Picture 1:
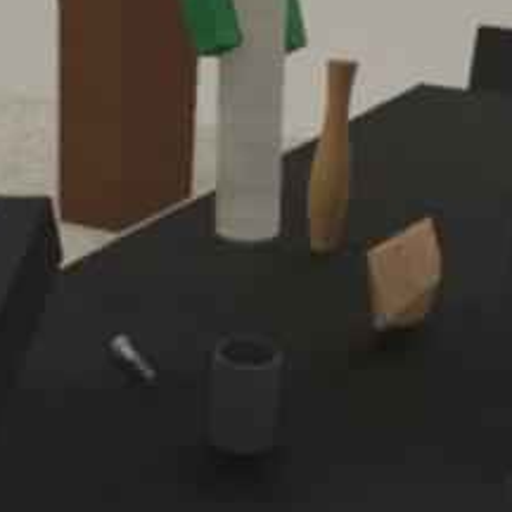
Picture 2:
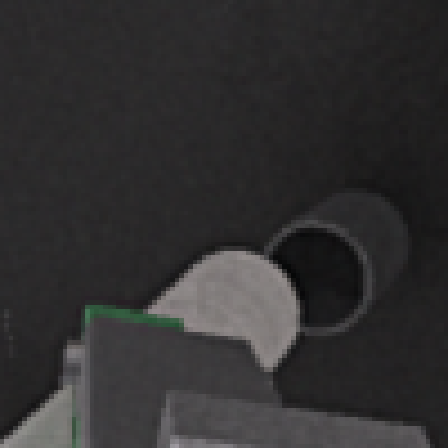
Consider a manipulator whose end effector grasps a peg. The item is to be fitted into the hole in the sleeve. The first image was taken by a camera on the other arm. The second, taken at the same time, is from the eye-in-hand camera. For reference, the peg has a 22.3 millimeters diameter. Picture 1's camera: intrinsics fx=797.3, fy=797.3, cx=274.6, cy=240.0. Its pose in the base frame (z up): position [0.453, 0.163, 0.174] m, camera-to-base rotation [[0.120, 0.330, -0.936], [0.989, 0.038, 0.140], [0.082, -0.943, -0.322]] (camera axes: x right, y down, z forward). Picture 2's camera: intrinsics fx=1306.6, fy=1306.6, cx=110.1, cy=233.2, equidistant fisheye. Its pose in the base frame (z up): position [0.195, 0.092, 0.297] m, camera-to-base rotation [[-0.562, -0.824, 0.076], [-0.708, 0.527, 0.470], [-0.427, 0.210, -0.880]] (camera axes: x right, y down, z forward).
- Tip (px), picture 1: (247, 236)
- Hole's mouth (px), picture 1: (247, 352)
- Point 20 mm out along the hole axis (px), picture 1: (251, 303)
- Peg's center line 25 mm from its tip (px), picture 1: (248, 166)
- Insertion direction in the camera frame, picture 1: [-0.08, 0.94, 0.32]
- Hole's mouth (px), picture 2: (315, 278)
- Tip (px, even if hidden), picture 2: (241, 307)
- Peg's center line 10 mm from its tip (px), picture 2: (225, 325)
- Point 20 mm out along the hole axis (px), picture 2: (286, 302)
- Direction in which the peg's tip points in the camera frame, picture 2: [0.35, -0.25, 0.90]
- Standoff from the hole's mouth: 48 mm
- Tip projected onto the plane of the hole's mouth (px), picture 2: (316, 248)
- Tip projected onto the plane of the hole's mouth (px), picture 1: (238, 358)
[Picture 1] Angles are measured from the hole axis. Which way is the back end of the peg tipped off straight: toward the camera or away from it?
The back end is tipped away from the camera.
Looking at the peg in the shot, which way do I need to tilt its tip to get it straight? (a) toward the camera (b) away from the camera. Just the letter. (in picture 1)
b
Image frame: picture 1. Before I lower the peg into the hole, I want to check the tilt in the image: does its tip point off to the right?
Yes
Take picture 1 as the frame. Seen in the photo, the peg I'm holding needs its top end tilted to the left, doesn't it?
No
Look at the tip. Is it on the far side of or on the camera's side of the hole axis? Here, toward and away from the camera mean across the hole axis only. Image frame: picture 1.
Camera's side
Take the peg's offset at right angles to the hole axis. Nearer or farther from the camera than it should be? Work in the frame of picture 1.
nearer
